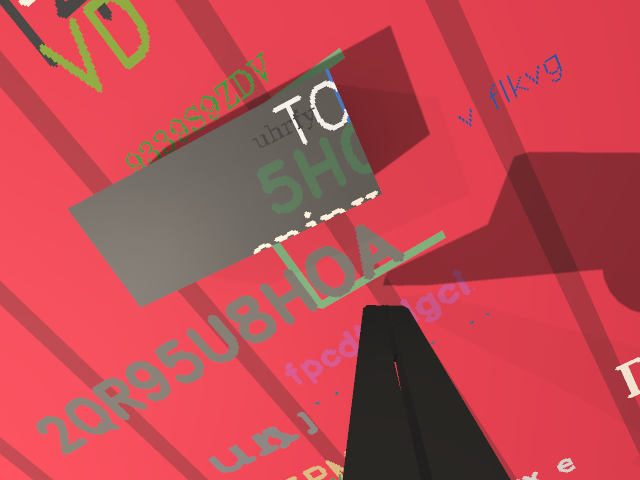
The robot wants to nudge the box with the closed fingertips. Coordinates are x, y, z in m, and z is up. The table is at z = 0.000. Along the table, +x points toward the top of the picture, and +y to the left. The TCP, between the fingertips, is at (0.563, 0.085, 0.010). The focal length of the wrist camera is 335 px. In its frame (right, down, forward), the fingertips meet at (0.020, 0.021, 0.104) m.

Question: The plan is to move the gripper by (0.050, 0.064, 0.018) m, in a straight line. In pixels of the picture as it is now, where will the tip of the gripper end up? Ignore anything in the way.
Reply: (114, 145)

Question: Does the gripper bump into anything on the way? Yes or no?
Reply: Yes
